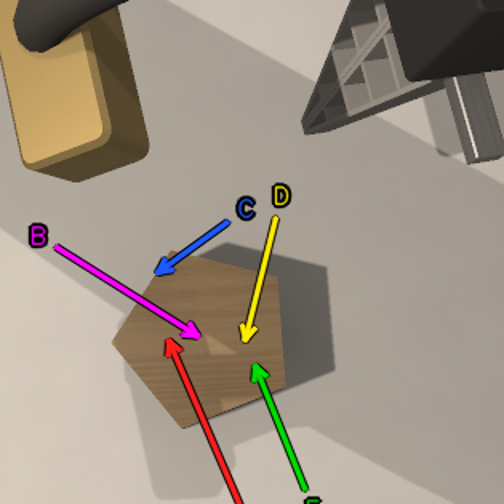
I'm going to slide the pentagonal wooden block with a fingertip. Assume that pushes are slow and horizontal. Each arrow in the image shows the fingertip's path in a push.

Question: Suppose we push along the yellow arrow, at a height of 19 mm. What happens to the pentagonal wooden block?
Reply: It slides, and turns clockwise by about 30° (seen from above).
